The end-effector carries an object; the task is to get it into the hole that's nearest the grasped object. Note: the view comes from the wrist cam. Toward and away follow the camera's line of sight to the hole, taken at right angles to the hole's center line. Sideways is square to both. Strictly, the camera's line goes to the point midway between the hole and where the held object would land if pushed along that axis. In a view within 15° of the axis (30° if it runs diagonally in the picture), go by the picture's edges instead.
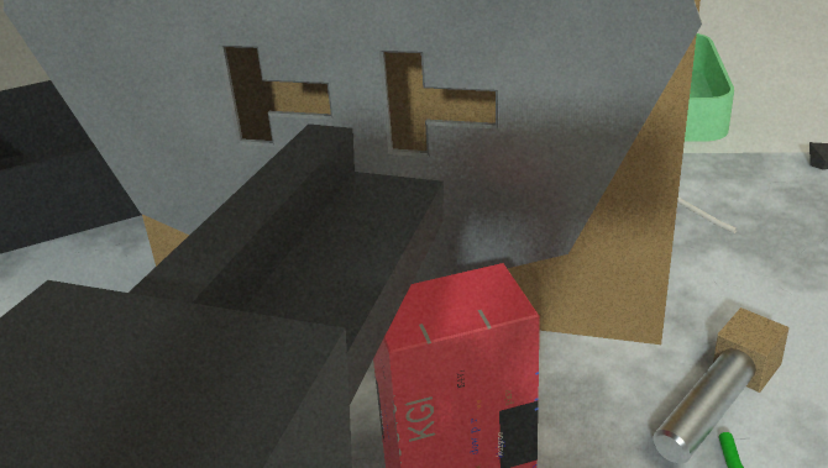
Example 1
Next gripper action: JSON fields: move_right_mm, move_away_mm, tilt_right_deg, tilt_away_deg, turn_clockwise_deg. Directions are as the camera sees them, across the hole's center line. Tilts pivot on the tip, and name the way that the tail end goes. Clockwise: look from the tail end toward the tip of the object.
{"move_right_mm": 4.8, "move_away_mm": 3.3, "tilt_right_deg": 3, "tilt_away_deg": 5, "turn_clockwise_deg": -2}

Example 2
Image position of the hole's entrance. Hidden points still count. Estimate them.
[439, 106]

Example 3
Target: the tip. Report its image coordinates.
[377, 192]

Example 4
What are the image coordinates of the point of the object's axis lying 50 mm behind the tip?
[312, 283]

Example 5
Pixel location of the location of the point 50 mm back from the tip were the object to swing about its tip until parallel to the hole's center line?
[316, 302]

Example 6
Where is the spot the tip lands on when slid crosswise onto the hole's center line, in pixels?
[387, 208]

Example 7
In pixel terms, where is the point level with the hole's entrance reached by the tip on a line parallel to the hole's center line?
[431, 93]

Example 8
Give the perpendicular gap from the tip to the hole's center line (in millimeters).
5.8 mm
